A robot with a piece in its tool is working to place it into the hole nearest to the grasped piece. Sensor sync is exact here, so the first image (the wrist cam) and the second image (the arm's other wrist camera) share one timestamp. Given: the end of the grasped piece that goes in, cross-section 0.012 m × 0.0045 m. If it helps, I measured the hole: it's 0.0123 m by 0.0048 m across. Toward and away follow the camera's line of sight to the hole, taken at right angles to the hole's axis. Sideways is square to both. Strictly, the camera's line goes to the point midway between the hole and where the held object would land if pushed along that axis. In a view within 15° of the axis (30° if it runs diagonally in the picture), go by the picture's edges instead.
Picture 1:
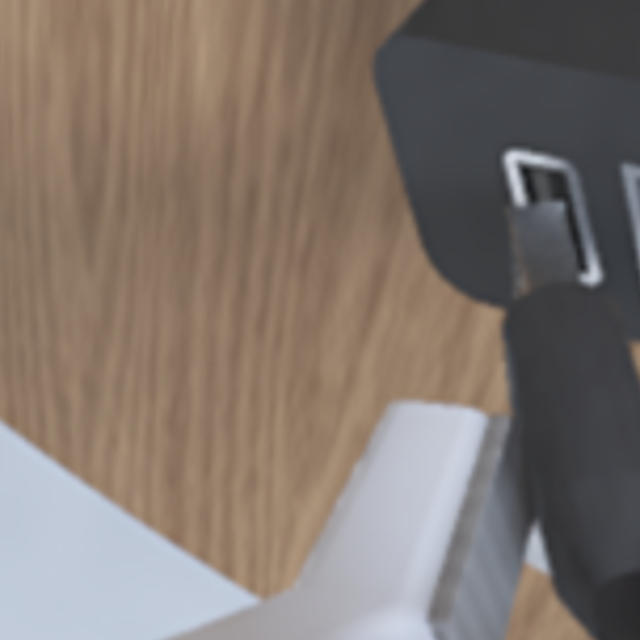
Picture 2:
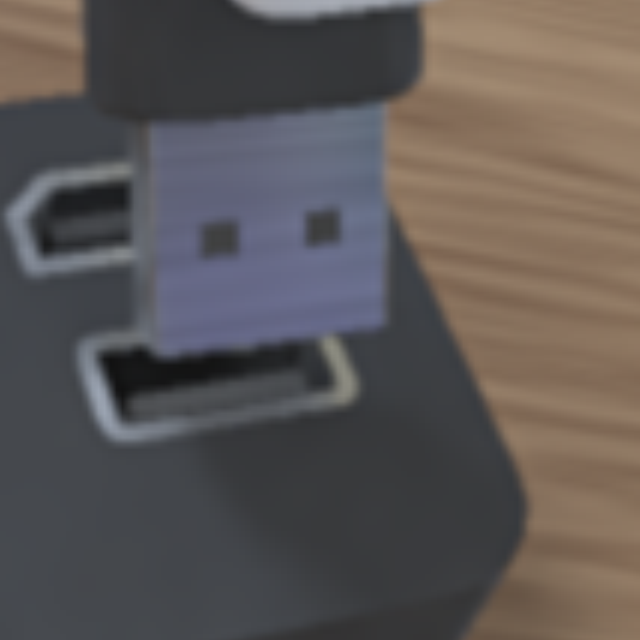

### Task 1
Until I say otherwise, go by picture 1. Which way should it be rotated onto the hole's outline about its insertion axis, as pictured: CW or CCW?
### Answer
CCW
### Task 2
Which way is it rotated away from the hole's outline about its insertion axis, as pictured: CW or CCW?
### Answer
CW
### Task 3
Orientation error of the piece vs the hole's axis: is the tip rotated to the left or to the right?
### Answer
left
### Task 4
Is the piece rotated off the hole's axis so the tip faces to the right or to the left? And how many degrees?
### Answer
28.3 deg left
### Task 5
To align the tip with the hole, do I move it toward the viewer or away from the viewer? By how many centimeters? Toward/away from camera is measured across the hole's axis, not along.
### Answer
0.1 cm toward
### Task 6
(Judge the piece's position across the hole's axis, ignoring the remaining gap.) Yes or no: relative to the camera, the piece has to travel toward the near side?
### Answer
Yes
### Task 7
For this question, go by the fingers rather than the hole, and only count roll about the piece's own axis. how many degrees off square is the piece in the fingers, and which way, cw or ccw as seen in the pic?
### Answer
7.7° cw
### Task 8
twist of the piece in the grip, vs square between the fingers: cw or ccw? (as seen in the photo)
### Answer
cw
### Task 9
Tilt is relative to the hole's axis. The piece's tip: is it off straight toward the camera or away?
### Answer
Away, by 20.7°.
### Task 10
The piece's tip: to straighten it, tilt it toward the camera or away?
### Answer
Toward, by 20.7°.
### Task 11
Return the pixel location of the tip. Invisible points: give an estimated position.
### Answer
[537, 256]
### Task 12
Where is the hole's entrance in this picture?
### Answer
[553, 219]
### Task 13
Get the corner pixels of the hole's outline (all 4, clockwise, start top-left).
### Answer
[515, 158], [566, 169], [591, 276], [541, 264]
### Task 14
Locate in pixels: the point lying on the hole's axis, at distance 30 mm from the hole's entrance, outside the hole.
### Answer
[382, 476]
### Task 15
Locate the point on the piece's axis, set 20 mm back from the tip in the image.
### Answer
[582, 429]
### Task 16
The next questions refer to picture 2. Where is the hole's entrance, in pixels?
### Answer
[217, 371]
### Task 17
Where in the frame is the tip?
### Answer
[260, 330]
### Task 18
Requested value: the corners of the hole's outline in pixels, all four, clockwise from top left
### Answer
[91, 351], [309, 316], [341, 389], [119, 428]
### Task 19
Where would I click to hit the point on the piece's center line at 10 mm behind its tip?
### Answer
[256, 135]
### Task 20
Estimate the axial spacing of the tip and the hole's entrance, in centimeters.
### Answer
0.3
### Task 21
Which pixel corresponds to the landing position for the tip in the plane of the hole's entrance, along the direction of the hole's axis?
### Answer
[245, 370]
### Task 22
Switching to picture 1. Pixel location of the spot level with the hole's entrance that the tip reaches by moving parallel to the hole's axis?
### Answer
[554, 231]
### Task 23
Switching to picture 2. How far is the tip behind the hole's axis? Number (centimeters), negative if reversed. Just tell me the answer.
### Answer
+0.1
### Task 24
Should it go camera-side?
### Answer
Yes.
